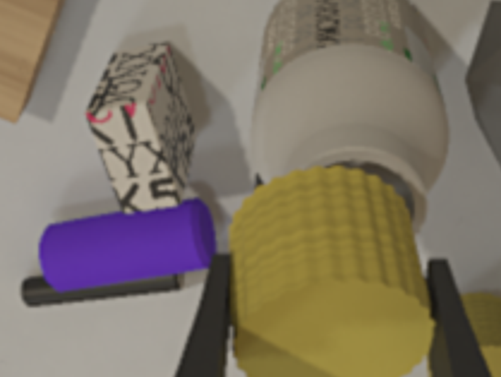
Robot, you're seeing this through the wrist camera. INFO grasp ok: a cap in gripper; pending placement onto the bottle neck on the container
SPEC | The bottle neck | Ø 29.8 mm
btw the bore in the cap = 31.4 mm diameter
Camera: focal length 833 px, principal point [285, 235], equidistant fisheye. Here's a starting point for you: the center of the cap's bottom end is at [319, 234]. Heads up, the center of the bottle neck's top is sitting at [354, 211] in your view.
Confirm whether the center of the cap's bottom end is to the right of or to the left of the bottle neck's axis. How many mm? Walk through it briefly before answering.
Leading end at [319, 234], bottle neck at [354, 211]
Gap along the axis ≈ 8.9 mm
Pushed straight on, it lands at [319, 206]
Its miss has a component of 34.6 px to the left
Scale that way ≈ 4.97 px/mm
Offset = 34.6 / 4.97 = 7.0 mm
So: Left, 7.0 mm
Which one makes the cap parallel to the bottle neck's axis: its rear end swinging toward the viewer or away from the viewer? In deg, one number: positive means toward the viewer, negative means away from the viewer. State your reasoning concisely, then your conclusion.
Leading end at [319, 234]
20 mm back along its center line: [330, 316]
If it were straight, that would be at [319, 304]
The difference has a component of 13.6 px away from the viewer
At about 4.19 px/mm, that's 13.6 / 4.19 = 3.2 mm
Its rear end leans asin(3.2 / 20) = 9° that way, so its leading end points toward the viewer
So: 9
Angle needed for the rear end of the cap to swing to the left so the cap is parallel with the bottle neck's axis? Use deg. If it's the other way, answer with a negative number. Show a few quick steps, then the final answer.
Leading end at [319, 234]
20 mm back along its center line: [330, 316]
If it were straight, that would be at [319, 304]
The difference has a component of 10.2 px to the right
At about 5.71 px/mm, that's 10.2 / 5.71 = 1.8 mm
Its rear end leans asin(1.8 / 20) = 5° that way, so its leading end points to the left
So: 5
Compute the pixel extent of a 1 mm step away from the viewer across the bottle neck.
4.0
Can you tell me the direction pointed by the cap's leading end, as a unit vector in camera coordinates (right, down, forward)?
[-0.07, -0.73, 0.68]
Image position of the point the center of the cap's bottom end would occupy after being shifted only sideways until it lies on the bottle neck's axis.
[356, 238]
